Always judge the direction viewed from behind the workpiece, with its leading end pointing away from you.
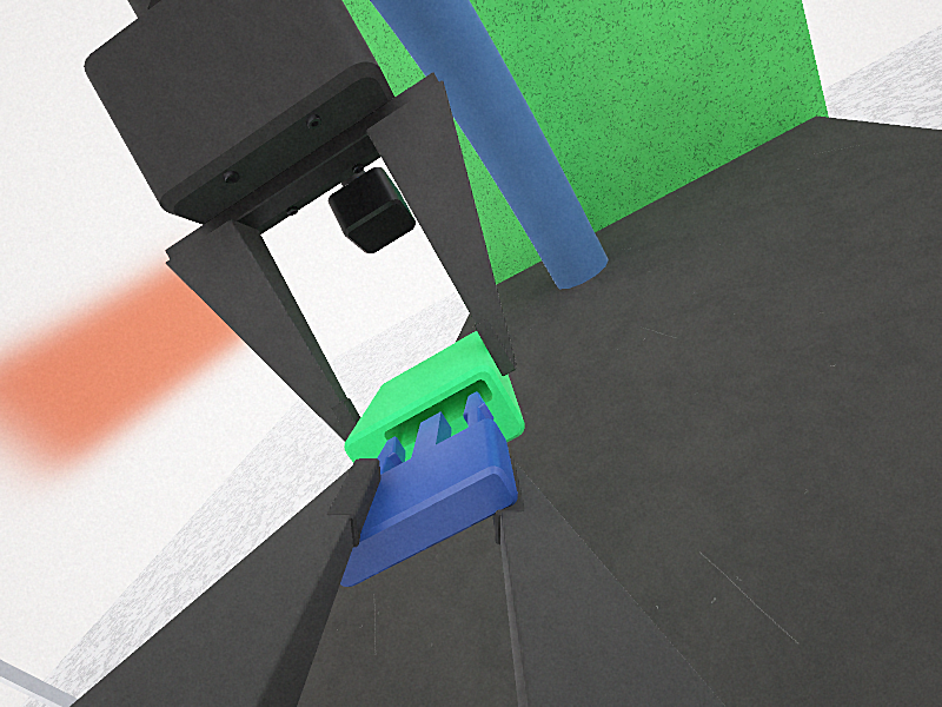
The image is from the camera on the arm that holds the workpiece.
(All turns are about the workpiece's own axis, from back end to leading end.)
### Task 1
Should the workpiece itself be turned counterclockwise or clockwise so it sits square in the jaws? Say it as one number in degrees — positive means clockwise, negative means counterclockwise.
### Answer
29
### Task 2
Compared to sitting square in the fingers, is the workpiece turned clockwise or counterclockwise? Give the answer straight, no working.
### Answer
counterclockwise
